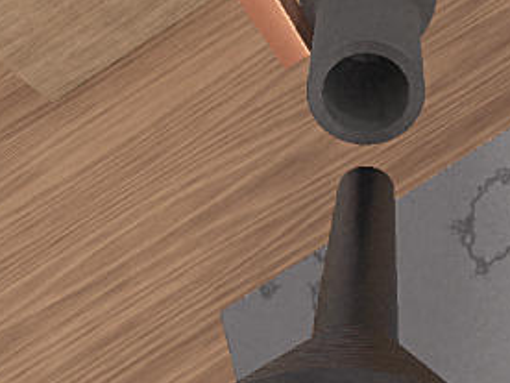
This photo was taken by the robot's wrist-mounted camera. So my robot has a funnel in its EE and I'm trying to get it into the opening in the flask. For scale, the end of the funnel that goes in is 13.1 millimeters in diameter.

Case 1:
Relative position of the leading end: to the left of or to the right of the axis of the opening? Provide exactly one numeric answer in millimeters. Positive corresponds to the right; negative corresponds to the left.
0.4
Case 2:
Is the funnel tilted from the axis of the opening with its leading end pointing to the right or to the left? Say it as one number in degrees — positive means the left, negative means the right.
-2
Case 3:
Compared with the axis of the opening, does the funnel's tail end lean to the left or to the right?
Left
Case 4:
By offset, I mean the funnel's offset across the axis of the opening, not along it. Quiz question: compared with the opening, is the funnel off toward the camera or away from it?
Away from it
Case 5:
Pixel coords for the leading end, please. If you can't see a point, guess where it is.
(366, 191)
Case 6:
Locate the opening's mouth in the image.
(365, 93)
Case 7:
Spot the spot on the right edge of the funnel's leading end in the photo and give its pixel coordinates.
(394, 192)
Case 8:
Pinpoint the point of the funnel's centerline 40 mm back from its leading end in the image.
(354, 345)
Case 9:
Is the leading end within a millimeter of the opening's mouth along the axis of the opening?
No
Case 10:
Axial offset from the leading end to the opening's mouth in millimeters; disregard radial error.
6.1 mm
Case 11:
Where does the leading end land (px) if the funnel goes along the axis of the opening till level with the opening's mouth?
(366, 173)
